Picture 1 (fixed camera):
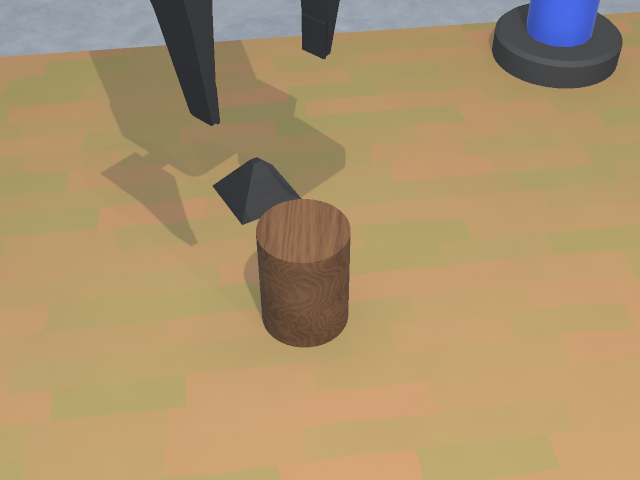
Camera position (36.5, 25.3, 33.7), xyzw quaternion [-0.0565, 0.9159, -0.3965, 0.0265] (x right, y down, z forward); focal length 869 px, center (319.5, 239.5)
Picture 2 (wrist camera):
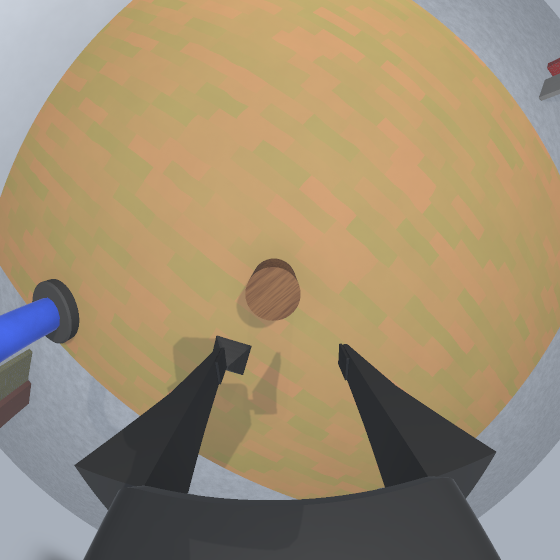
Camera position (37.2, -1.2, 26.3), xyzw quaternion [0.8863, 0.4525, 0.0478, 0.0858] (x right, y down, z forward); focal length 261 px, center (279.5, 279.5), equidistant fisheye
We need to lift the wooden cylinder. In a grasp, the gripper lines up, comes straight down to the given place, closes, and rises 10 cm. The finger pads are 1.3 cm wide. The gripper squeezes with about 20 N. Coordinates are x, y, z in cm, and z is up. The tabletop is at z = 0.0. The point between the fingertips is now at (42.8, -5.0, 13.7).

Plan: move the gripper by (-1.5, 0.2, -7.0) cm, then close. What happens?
The fingers miss it, and close on air.
